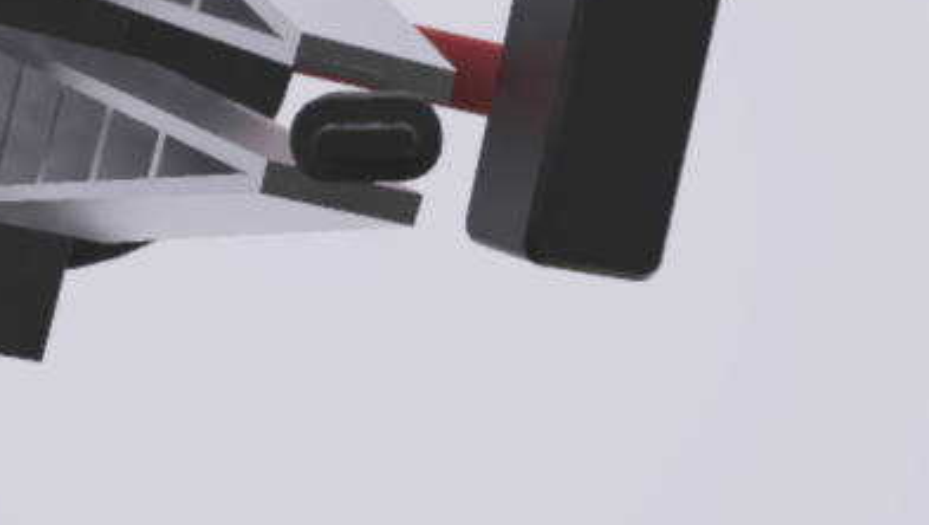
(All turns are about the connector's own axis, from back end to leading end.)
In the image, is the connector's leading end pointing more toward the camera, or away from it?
Toward
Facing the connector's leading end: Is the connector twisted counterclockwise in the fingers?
Yes
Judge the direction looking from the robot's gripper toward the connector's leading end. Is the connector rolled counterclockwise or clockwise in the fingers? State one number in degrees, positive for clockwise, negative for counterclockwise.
16
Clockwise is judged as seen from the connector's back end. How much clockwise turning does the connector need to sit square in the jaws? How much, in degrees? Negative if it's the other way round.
-16
